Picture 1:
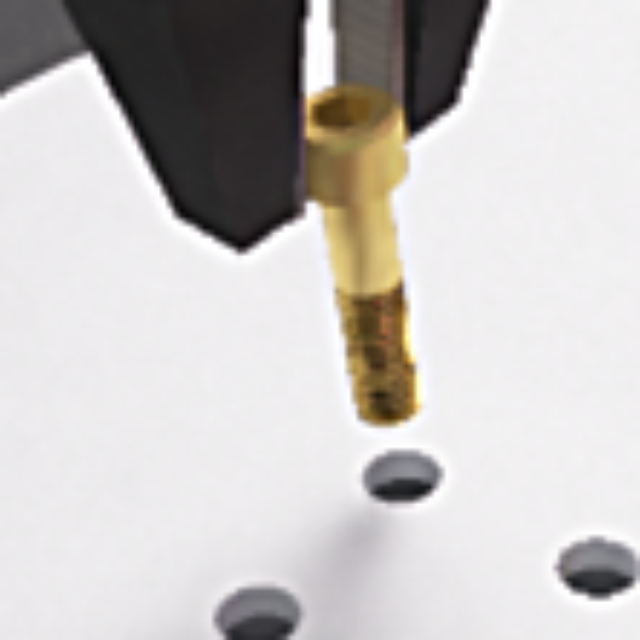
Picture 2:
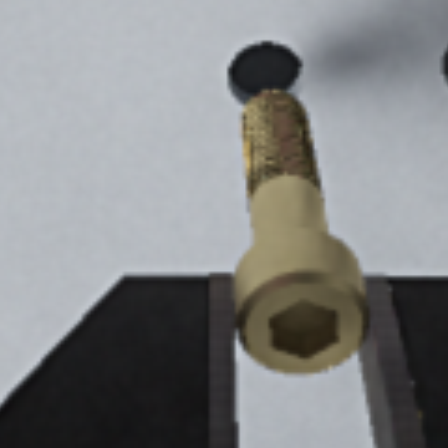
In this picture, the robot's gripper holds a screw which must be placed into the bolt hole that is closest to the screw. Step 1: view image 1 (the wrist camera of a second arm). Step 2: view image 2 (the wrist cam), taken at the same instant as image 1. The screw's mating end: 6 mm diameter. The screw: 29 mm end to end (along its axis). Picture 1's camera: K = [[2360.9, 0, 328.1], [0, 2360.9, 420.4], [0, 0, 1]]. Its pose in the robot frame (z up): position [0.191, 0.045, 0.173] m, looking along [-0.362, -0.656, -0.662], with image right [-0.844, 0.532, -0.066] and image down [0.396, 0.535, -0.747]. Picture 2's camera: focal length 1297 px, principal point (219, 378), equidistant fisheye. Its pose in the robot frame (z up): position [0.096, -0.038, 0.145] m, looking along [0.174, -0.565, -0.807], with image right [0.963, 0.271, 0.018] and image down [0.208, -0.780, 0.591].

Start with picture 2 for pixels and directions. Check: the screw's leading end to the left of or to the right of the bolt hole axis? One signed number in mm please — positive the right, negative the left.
0.2
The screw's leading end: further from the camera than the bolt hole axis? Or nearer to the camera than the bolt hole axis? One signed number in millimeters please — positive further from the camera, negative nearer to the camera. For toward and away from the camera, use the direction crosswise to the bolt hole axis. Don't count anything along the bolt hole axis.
0.7
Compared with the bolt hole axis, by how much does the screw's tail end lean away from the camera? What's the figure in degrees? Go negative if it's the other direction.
5
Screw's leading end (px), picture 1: (389, 408)
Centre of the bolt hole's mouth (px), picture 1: (402, 476)
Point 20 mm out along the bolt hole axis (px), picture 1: (390, 292)
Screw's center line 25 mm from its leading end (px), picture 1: (347, 155)
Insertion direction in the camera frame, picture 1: [0.07, 0.75, 0.66]
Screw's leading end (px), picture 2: (273, 118)
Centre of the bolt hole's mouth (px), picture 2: (266, 77)
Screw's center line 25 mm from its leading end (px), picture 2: (299, 295)
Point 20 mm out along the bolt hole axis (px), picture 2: (278, 177)
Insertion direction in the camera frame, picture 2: [-0.02, -0.59, 0.81]
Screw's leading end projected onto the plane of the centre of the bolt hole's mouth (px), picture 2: (269, 84)
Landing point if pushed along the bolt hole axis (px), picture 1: (393, 474)
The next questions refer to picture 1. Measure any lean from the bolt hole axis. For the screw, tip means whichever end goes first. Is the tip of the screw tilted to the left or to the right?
The tip is tilted to the right.
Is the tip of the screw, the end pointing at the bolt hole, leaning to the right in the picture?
Yes
